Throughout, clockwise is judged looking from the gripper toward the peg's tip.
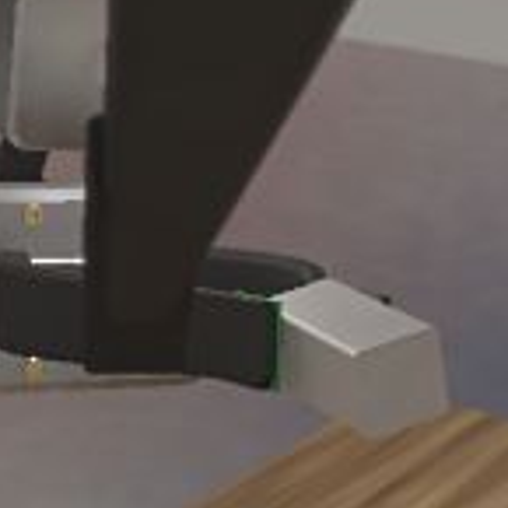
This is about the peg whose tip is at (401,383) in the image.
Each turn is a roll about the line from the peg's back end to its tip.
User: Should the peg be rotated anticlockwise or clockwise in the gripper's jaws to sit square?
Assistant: Anticlockwise
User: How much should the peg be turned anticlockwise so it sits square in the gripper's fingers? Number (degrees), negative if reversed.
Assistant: 16
